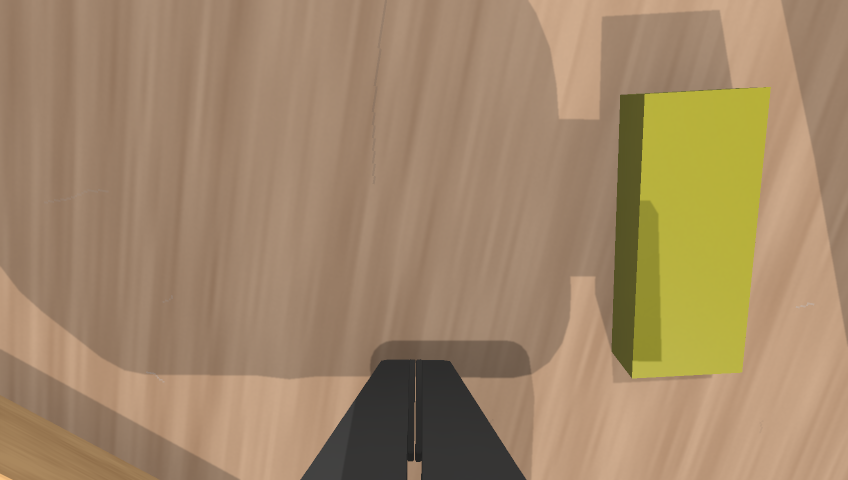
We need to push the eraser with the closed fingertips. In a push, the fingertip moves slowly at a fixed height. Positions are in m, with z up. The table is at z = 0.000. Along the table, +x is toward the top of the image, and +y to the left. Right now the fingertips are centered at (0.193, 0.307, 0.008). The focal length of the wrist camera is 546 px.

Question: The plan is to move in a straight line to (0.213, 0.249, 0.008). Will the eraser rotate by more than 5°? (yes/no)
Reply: yes

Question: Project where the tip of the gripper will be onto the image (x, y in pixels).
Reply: (700, 274)

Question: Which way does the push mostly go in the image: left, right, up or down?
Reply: right
